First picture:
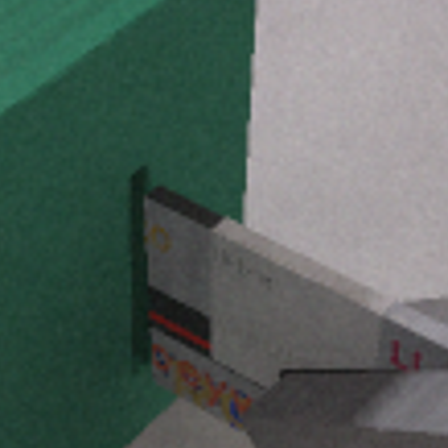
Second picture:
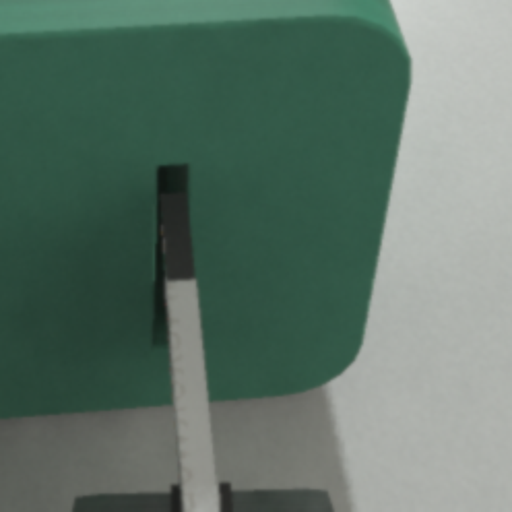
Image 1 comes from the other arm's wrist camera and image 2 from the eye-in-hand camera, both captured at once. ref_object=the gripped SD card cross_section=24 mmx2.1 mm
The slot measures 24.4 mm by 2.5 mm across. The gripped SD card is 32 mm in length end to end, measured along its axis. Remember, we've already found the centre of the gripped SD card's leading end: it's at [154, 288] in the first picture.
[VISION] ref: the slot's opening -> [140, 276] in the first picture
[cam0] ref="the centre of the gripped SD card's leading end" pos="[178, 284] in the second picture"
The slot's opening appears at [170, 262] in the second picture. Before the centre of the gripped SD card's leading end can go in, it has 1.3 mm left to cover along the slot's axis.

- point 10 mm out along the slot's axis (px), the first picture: [225, 318]
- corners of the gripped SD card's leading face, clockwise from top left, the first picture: [142, 195], [157, 183], [164, 368], [151, 380]
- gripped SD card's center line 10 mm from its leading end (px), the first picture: [237, 332]
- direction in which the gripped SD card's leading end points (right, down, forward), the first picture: [-0.75, -0.46, 0.48]
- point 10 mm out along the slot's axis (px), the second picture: [184, 376]
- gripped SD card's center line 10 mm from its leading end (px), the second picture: [188, 401]
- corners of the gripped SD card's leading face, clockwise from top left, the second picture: [160, 192], [186, 190], [194, 366], [170, 367]
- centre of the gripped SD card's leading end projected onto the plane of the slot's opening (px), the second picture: [176, 270]
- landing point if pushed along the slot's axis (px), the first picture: [143, 282]
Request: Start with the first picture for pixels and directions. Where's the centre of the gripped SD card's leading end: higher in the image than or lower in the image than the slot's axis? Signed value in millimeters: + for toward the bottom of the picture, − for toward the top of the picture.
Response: 0.4
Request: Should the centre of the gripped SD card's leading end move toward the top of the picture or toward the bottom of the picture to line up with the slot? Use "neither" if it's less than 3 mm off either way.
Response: neither
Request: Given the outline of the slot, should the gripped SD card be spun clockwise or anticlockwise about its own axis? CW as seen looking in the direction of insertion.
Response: clockwise
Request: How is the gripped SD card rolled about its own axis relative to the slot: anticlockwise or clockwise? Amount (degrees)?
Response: anticlockwise, 3°
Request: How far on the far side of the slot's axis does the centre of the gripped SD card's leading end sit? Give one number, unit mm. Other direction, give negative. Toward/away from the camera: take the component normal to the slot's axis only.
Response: 1.3
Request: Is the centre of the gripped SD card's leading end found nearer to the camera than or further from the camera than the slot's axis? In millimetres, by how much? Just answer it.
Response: further, 1.3 mm
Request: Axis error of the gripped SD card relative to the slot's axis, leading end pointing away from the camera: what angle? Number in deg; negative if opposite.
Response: 2
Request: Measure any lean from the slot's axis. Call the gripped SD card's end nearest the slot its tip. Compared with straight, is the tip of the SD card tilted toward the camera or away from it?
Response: The tip is tilted 2° away from the camera.
